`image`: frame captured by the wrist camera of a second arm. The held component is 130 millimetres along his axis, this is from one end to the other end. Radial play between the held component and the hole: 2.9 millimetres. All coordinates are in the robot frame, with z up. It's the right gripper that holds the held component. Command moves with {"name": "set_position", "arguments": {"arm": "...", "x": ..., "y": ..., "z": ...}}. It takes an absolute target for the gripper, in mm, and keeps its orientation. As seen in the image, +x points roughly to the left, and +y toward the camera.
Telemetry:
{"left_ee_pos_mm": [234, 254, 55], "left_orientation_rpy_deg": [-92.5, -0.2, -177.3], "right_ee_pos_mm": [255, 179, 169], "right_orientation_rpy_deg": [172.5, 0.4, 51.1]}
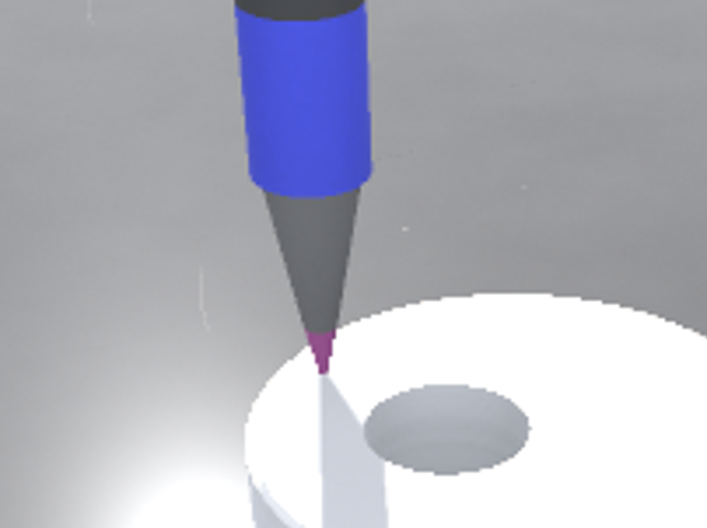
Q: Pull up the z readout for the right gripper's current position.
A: 169 mm

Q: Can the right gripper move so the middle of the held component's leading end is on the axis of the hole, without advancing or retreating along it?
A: {"name": "set_position", "arguments": {"arm": "right", "x": 240, "y": 190, "z": 169}}
